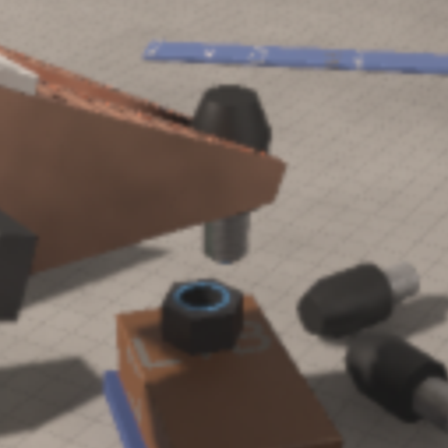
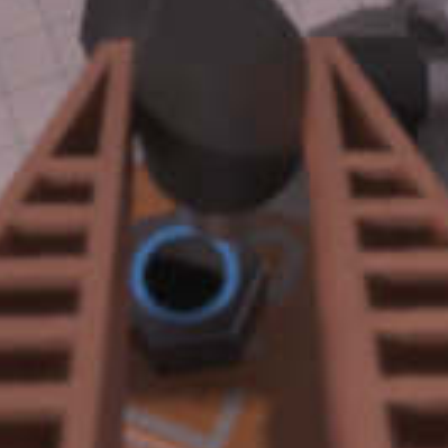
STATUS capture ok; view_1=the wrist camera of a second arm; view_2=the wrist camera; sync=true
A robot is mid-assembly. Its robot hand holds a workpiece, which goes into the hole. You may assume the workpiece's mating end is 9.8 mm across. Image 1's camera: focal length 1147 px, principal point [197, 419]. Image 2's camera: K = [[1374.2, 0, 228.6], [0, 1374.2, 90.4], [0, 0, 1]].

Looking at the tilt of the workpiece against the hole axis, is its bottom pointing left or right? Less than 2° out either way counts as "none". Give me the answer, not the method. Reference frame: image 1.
none
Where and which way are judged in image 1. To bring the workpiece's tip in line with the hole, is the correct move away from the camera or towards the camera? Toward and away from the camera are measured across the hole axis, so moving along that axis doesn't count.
Away
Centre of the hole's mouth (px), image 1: [202, 296]
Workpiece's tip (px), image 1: [225, 256]
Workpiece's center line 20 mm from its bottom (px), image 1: [228, 169]
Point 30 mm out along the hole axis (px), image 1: [201, 169]
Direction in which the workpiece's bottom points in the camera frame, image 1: [-0.01, 0.80, 0.61]
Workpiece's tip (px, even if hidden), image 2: [223, 208]
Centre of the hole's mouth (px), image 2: [184, 273]
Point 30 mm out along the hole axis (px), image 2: [162, 141]
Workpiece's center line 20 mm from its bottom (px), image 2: [220, 111]
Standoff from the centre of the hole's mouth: 11.2 mm
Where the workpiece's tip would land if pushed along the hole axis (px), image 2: [228, 253]
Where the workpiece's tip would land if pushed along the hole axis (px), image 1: [225, 302]
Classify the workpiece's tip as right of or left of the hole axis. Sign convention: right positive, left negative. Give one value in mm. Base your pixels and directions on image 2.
5.3
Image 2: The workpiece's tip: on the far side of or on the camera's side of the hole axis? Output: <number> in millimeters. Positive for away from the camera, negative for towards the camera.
1.8
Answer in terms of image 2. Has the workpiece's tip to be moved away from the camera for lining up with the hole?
No
